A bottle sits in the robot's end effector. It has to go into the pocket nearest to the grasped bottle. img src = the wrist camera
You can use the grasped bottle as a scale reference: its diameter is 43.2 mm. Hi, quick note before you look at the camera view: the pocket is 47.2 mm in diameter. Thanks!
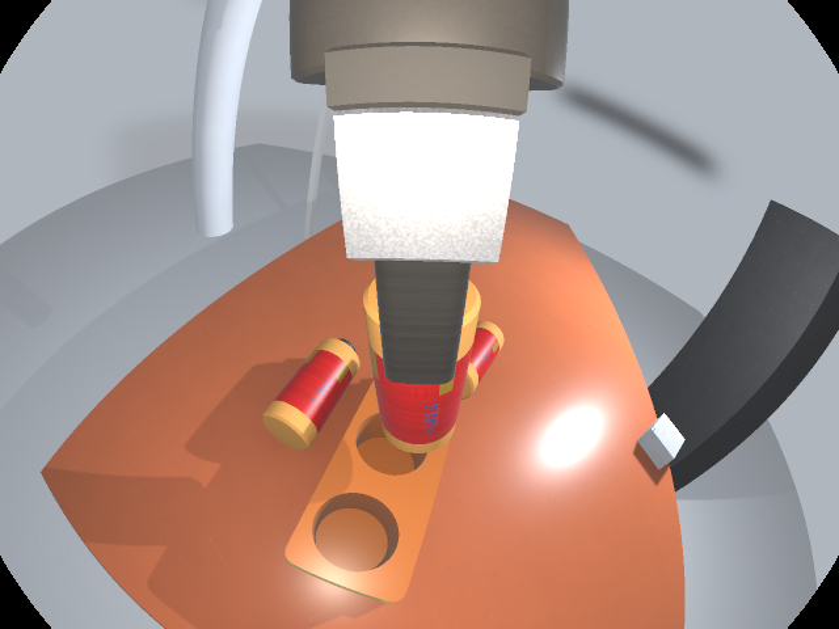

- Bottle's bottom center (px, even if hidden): [418, 421]
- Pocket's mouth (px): [392, 441]
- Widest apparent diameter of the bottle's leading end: 66 px
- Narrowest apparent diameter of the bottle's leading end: 56 px
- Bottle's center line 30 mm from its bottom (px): [419, 393]
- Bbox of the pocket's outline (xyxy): [355, 411, 427, 475]
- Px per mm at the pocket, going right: 1.6
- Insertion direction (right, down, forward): [-0.25, 0.76, 0.59]
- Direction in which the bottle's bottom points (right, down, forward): [-0.02, 0.76, 0.65]
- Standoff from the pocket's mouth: 25.1 mm
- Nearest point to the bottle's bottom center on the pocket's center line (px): [400, 422]
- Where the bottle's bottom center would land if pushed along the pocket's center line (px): [408, 440]
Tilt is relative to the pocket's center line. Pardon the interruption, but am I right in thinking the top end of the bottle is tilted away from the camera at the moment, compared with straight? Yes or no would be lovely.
No
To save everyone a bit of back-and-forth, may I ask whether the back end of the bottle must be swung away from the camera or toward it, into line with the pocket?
Away
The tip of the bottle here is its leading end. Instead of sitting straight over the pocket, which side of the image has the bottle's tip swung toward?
Right
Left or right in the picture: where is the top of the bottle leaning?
Left
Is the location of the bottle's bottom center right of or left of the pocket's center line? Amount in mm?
Right, 9.3 mm
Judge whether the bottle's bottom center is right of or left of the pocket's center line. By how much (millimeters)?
Right, 9.3 mm
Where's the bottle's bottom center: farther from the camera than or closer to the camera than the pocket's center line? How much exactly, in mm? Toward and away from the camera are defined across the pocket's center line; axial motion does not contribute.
Farther, 5.8 mm
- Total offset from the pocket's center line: 11.0 mm
